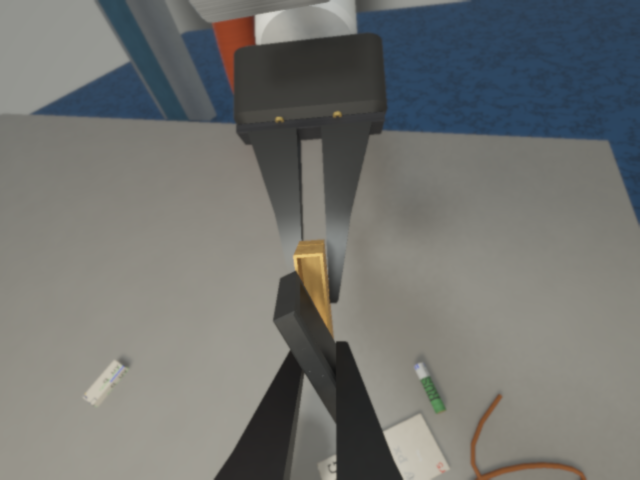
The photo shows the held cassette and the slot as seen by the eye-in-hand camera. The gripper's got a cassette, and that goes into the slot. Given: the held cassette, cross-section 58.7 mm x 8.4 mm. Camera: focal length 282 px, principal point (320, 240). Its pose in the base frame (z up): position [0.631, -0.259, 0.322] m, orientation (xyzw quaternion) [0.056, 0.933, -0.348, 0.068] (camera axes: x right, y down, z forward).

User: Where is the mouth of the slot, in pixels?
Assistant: (314, 313)

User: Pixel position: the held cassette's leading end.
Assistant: (315, 322)

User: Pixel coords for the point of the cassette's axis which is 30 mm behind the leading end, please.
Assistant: (319, 364)

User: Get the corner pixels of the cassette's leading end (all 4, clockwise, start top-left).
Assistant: (282, 277), (295, 271), (344, 361), (333, 366)

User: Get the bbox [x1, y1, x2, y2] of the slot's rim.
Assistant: [296, 256, 331, 364]

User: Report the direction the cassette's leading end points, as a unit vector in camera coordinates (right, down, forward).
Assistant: [-0.07, -0.28, 0.96]

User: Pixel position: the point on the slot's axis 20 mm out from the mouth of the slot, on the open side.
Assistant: (311, 338)

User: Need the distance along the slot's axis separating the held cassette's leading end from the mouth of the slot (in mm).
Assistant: 3.4 mm

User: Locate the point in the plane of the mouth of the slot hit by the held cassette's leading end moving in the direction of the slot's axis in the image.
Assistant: (315, 318)

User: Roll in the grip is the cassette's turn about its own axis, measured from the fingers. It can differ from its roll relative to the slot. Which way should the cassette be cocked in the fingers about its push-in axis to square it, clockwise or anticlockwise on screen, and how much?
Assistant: clockwise, 25°

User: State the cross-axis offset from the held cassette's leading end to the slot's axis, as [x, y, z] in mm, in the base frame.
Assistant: [0.0, -1.4, 2.2]

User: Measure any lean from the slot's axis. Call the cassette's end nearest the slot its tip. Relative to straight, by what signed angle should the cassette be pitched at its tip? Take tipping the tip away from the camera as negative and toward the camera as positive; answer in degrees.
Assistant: +2°

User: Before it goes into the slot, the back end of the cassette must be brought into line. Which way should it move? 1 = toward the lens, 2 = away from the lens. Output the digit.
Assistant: 2

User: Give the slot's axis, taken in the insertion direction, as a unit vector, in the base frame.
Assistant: [-0.01, -0.84, -0.54]

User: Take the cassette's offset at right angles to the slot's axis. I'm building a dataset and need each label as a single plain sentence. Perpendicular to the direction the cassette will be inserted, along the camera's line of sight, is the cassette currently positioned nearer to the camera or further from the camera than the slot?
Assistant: It is positioned further from the camera.

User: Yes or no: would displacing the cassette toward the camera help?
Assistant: Yes

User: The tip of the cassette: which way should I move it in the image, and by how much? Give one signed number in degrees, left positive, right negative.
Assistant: -7°

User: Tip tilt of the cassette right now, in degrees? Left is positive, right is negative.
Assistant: +7°

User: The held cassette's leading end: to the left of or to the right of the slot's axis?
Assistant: right

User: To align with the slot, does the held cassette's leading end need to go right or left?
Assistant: left

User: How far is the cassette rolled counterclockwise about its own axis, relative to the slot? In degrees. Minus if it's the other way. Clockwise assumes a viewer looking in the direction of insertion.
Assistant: +20
